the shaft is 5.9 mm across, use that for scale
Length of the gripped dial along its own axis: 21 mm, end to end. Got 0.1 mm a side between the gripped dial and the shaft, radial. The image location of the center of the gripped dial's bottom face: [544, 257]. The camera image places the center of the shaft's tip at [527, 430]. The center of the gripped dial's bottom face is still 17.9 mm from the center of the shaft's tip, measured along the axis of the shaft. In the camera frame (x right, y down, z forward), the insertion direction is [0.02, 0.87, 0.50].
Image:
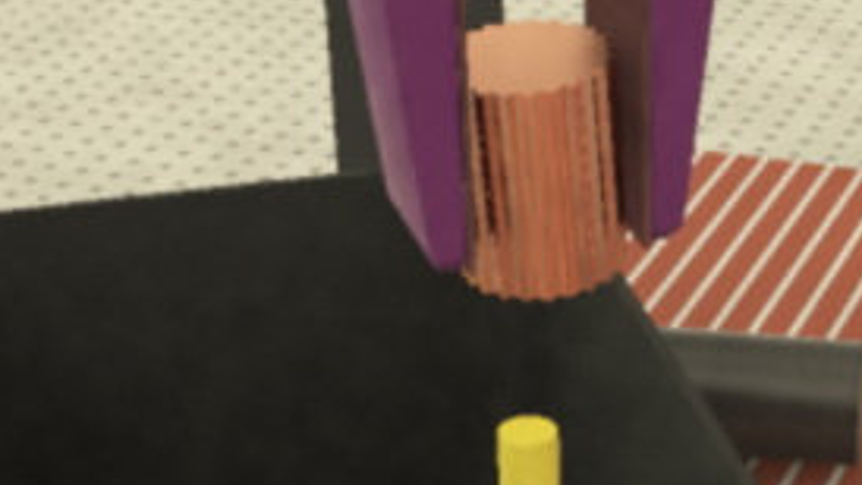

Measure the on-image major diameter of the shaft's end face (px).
59
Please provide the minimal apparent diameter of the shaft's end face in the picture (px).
28
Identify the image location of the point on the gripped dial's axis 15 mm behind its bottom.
[530, 116]
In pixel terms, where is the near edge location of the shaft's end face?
[528, 445]
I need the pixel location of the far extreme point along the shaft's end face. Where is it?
[527, 417]
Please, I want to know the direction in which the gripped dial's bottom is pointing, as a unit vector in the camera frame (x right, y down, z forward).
[0.07, 0.82, 0.57]
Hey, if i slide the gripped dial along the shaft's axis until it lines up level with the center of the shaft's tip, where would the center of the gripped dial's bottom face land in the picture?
[549, 421]
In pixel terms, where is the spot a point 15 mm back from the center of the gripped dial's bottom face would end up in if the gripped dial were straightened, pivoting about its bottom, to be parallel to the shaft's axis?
[540, 110]
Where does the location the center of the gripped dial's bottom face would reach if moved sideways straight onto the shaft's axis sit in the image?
[522, 266]
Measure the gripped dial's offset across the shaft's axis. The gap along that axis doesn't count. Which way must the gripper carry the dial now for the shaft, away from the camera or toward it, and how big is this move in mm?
Toward the camera, 1.9 mm.
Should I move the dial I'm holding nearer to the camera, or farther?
I should move it nearer.
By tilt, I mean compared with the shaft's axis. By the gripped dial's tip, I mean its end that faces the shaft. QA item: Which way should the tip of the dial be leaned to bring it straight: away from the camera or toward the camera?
The tip should be leaned 5° toward the camera.
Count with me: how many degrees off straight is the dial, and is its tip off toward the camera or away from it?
5 degrees, away from the camera.
